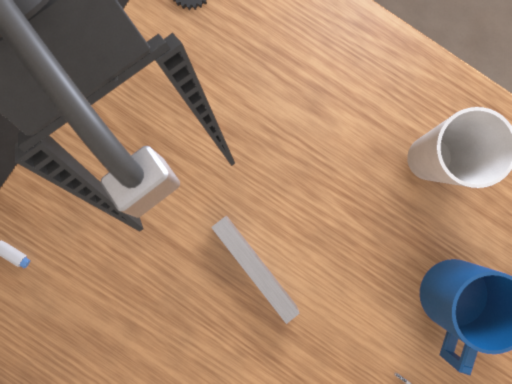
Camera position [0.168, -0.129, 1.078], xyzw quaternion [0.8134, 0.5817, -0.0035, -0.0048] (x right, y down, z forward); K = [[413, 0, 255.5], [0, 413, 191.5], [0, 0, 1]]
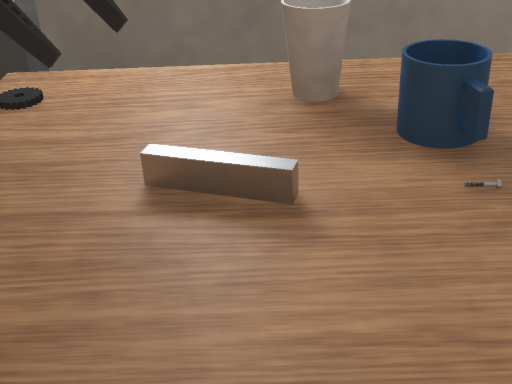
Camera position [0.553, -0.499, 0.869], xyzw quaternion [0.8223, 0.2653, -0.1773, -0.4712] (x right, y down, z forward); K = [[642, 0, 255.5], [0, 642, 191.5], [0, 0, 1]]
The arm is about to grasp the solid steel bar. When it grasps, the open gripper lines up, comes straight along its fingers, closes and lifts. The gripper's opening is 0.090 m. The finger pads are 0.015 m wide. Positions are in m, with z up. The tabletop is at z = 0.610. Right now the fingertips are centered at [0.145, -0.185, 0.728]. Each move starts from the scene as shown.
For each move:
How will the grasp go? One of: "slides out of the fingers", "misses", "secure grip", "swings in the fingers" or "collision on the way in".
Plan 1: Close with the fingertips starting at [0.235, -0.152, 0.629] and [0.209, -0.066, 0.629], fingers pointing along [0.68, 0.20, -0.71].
collision on the way in
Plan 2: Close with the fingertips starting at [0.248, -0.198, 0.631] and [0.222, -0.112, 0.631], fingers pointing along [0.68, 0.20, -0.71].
secure grip
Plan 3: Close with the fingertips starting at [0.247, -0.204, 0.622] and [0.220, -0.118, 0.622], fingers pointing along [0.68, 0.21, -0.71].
secure grip
